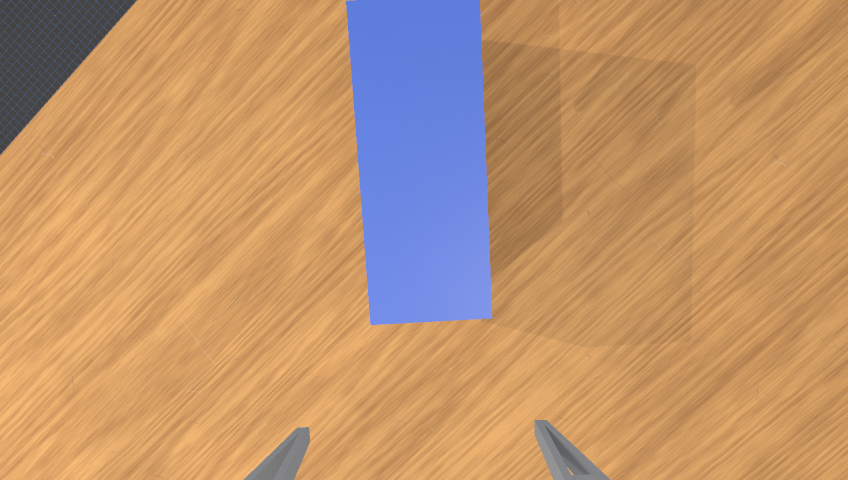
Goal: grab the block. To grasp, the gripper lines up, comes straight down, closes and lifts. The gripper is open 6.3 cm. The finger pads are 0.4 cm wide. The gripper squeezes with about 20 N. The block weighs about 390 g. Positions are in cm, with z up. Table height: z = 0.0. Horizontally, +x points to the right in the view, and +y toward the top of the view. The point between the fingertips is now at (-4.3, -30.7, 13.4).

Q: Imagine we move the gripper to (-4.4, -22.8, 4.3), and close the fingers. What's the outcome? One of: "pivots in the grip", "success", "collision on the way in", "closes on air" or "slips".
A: success

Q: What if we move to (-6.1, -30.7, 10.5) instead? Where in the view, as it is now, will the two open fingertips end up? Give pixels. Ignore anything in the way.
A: (280, 388) and (462, 382)

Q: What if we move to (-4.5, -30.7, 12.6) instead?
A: (309, 420) and (521, 413)
